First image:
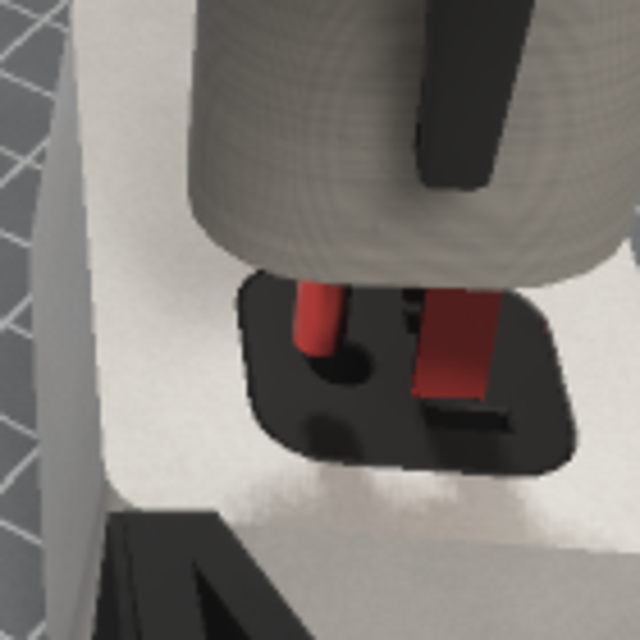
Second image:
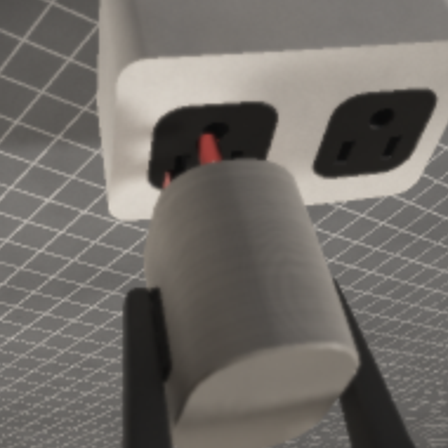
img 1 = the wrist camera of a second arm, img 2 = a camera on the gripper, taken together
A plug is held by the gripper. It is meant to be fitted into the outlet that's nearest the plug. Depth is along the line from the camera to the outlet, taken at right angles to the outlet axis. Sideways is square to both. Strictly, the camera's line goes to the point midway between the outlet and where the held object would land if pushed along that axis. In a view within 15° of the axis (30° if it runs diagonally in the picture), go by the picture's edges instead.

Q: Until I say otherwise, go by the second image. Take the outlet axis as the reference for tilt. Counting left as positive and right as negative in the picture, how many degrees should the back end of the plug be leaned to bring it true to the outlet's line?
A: 2.2°

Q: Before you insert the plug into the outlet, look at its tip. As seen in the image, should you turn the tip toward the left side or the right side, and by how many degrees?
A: The right side, 2.2 degrees

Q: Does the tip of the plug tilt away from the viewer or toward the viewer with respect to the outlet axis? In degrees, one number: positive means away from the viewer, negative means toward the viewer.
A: +6.8

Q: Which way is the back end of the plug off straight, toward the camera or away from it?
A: Toward the camera, by 6.8°.

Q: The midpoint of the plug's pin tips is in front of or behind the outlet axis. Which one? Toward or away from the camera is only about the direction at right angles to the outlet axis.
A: in front

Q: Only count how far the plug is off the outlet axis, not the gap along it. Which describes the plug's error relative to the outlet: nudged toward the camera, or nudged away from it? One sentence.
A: It's nudged toward the camera.

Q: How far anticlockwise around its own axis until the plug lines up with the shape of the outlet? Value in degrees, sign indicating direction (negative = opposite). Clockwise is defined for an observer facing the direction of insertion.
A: +4.5
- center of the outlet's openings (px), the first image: (403, 366)
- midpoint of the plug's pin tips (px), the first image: (384, 345)
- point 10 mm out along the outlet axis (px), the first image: (428, 285)
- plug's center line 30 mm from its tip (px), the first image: (419, 75)
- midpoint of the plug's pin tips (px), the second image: (200, 161)
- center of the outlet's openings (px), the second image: (211, 150)
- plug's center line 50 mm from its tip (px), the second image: (252, 366)
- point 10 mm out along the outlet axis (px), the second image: (220, 186)
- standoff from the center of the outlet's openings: 5.9 mm
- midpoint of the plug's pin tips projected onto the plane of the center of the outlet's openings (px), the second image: (196, 140)
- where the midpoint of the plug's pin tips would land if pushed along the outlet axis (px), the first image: (370, 392)
